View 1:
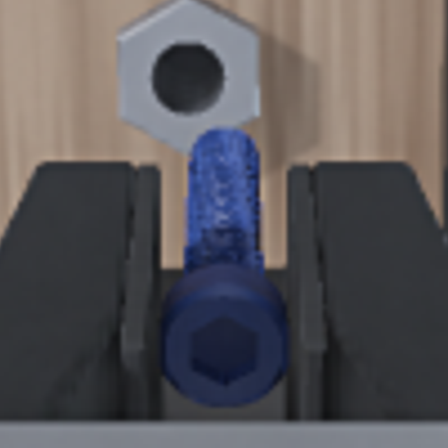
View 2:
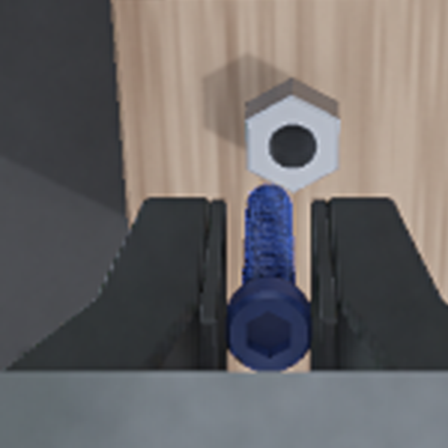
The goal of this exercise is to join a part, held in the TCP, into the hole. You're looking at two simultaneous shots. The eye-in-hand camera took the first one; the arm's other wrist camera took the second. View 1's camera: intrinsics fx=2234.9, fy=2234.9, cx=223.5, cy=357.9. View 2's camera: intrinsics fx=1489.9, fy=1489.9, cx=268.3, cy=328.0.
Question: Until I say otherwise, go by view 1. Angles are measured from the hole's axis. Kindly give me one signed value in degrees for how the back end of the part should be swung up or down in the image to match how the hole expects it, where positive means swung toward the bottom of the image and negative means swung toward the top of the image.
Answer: -8°

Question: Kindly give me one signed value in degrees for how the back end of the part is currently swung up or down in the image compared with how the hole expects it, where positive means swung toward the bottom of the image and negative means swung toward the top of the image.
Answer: +8°

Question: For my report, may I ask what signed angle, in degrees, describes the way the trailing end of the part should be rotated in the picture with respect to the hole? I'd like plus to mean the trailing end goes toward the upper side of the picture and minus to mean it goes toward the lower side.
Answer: +8°

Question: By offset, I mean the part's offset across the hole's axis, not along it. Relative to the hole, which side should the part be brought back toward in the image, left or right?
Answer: Left

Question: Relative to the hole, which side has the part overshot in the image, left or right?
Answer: Right

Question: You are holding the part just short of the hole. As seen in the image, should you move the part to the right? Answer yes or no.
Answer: No

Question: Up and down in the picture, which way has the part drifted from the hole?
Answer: Down
